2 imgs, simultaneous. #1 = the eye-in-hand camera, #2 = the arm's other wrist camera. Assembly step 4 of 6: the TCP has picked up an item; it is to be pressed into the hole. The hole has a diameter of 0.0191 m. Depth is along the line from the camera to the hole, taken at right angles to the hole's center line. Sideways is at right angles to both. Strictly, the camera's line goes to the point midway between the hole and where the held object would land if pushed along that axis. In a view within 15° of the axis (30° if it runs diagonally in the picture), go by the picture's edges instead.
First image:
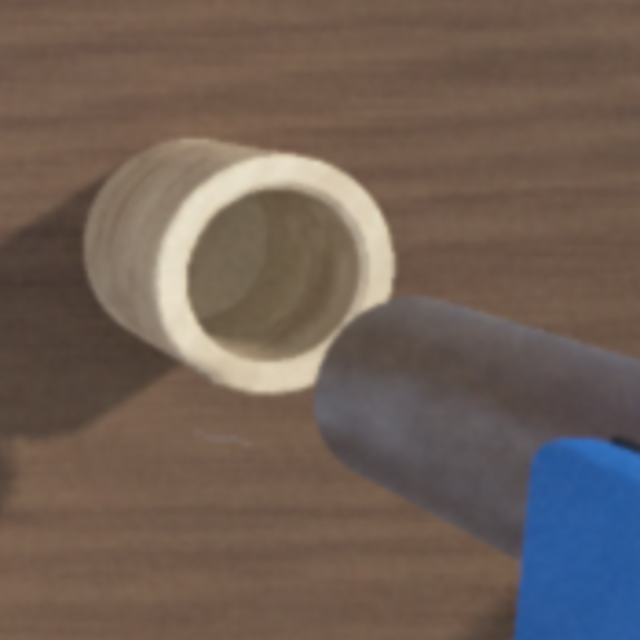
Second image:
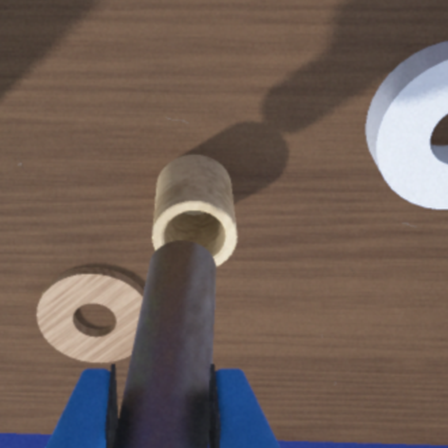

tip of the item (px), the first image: (404, 390)
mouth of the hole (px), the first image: (275, 276)
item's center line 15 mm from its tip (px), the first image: (491, 426)
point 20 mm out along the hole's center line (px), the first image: (349, 305)
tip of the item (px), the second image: (182, 268)
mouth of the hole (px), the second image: (194, 238)
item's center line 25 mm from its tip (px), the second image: (175, 331)
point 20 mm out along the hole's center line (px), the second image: (195, 277)
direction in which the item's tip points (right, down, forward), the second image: [0.10, -0.52, 0.85]
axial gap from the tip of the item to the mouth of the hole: 25.6 mm
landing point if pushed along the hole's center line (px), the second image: (183, 217)
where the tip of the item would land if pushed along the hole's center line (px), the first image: (303, 342)
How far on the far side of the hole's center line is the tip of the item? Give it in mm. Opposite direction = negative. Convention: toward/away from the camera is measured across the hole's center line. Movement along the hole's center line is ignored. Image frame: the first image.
+6.1
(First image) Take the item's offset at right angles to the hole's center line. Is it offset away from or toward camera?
Away
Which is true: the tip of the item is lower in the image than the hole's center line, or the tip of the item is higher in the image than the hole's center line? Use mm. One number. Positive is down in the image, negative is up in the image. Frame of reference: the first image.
+5.3
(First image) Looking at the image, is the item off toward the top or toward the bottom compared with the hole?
It's off toward the bottom of the image.
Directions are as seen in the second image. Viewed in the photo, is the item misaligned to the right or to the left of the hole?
Left
